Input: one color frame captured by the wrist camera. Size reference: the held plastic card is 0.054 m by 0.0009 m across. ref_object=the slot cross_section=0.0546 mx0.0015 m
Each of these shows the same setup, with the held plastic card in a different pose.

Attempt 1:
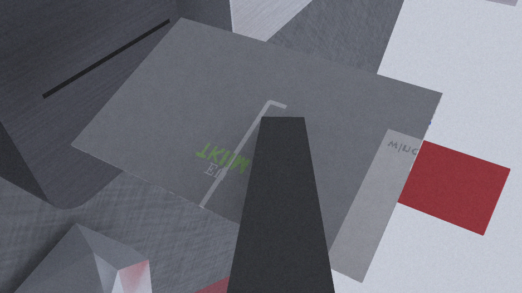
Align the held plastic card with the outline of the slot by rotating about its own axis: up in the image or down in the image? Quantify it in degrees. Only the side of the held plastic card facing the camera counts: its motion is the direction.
up, 17 degrees

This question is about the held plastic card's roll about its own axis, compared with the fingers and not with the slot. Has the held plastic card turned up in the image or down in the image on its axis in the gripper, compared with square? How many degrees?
down, 17 degrees

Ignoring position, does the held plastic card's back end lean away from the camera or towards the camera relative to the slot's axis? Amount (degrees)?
0 degrees

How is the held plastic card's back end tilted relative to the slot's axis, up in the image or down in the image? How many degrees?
0 degrees
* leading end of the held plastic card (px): (130, 76)
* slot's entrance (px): (114, 53)
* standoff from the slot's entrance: 13.7 mm

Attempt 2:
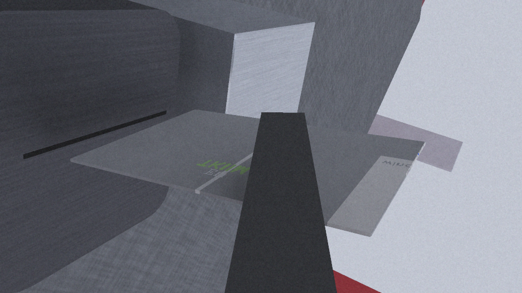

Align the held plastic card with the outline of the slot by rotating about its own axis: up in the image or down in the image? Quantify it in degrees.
up, 3 degrees

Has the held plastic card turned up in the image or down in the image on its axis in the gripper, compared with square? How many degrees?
up, 19 degrees

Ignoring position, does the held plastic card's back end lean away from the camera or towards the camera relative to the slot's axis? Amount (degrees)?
towards, 7 degrees

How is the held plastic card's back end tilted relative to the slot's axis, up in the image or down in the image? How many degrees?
up, 9 degrees
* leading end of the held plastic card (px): (142, 131)
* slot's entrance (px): (107, 130)
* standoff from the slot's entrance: 5.9 mm

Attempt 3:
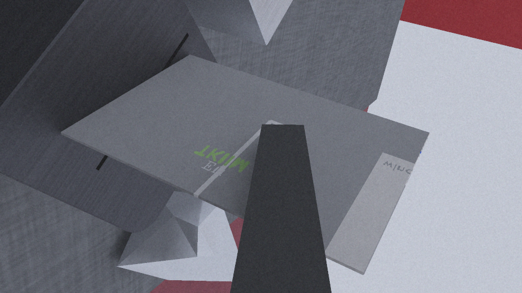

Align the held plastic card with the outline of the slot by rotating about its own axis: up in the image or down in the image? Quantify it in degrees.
down, 29 degrees

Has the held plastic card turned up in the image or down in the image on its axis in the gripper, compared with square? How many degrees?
up, 4 degrees

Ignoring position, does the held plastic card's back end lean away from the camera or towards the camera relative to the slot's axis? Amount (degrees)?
0 degrees

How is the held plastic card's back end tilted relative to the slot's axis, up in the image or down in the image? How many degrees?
0 degrees
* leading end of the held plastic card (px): (134, 88)
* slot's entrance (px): (145, 98)
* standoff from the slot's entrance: 0.1 mm

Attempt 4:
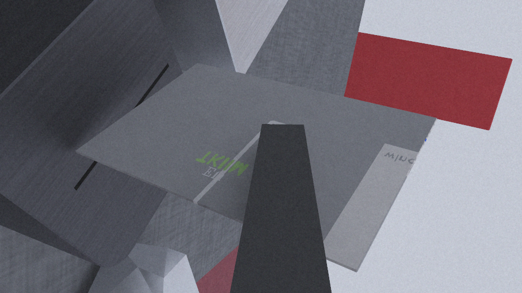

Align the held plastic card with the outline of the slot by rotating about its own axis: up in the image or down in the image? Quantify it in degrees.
down, 13 degrees

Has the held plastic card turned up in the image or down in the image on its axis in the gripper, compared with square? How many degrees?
down, 1 degree

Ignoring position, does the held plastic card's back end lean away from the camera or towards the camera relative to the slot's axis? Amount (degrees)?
towards, 10 degrees

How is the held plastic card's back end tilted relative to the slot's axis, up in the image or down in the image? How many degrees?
down, 2 degrees
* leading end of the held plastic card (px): (144, 102)
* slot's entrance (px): (126, 120)
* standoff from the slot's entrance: 4.8 mm

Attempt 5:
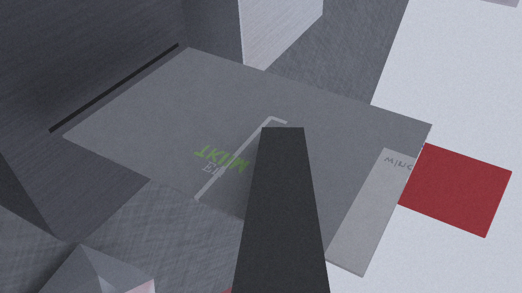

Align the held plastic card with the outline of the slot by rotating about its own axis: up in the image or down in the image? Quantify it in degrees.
0 degrees

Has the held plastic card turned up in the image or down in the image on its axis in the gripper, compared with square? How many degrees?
0 degrees

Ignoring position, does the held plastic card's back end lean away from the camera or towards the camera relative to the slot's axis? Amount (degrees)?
0 degrees

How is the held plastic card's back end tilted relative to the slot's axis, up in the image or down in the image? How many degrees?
0 degrees
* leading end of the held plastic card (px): (133, 86)
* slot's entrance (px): (122, 82)
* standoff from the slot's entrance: 4.7 mm

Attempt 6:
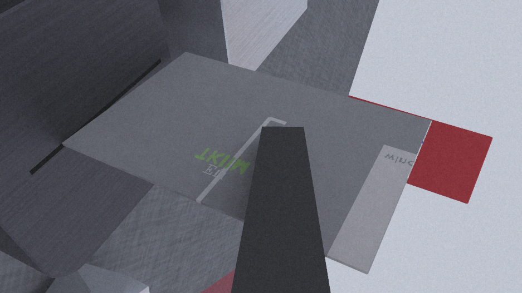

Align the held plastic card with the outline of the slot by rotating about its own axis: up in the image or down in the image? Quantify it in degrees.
down, 3 degrees

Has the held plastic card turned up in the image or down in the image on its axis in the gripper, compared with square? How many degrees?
0 degrees

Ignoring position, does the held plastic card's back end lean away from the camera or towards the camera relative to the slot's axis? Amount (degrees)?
towards, 4 degrees

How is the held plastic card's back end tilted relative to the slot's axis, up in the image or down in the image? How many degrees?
0 degrees
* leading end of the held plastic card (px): (131, 92)
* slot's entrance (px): (104, 108)
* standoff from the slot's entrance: 1.3 mm

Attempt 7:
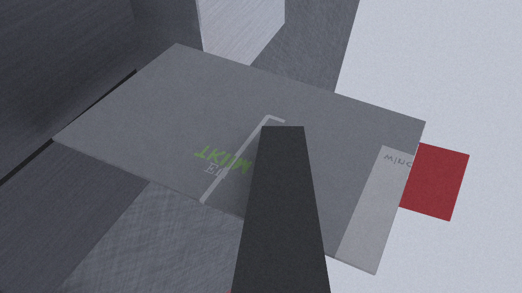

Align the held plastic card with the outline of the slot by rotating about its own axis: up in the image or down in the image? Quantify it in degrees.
0 degrees

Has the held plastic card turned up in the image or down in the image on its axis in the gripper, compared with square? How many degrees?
0 degrees

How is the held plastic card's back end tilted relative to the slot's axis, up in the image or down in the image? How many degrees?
down, 4 degrees
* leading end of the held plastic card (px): (122, 84)
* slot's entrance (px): (76, 120)
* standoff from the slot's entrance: 3.5 mm
